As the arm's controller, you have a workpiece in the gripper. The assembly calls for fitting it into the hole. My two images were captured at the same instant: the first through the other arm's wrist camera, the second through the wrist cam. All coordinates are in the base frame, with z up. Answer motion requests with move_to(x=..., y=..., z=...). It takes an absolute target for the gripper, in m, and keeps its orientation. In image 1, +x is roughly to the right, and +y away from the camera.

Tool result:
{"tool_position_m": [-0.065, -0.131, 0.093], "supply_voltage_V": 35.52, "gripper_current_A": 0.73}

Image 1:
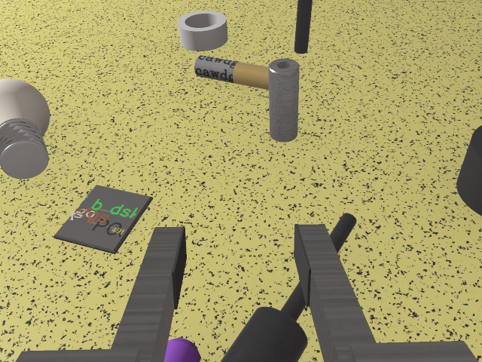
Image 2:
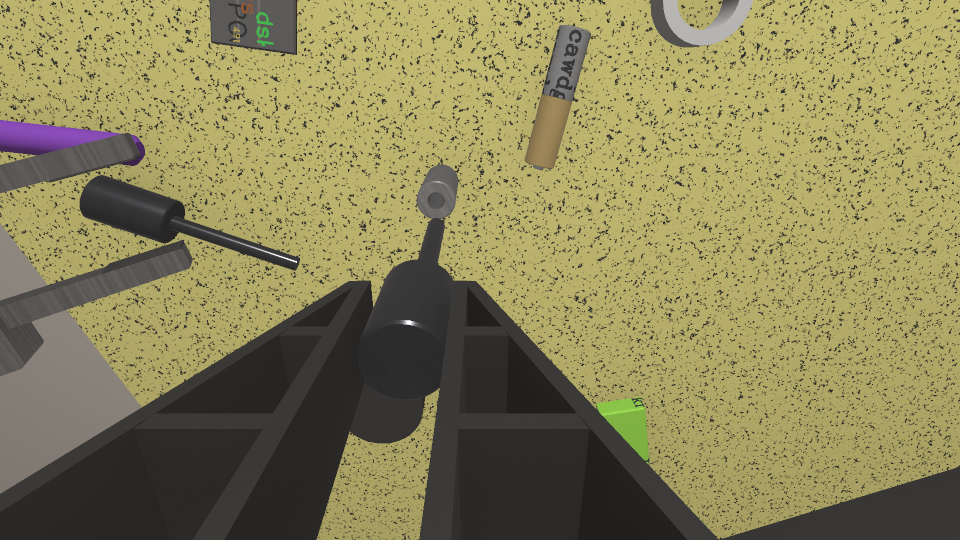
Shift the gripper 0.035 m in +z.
move_to(x=-0.065, y=-0.131, z=0.128)
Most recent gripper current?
0.73 A
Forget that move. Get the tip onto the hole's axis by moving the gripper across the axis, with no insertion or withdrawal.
move_to(x=-0.071, y=-0.130, z=0.093)
